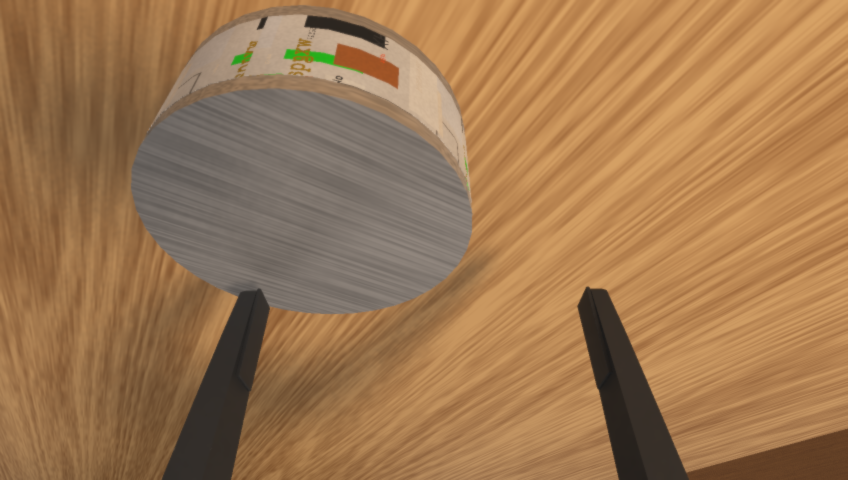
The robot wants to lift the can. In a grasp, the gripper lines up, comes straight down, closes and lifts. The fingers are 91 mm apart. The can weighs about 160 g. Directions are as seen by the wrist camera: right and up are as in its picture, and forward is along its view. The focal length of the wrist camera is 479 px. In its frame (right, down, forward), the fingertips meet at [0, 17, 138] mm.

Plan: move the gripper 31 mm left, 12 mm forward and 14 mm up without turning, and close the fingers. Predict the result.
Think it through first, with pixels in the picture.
Open fingertips: [179, 249] and [469, 247]
Their height above the table: 23 mm
Way in: clear.
The fingers overlap it by 12 mm from their tips.
Width at the pads: 76 mm
Once gripped, the pads press on it about 25° from head-on.
Weight: about 160 g
Center of mass: [319, 184], 22 mm horizontally from the middle of where it's gripped
The pads can hold that.
Answer: It's held firmly, and lifts cleanly.
